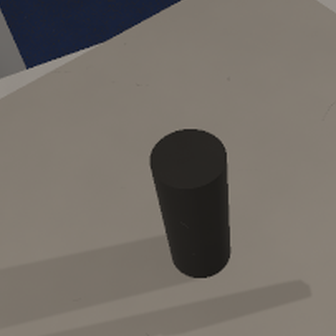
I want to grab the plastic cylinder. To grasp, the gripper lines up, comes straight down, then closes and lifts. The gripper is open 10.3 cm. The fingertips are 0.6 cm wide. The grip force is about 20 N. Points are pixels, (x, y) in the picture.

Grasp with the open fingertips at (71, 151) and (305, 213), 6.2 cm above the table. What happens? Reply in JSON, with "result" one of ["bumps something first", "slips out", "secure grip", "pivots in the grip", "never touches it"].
{"result": "secure grip"}
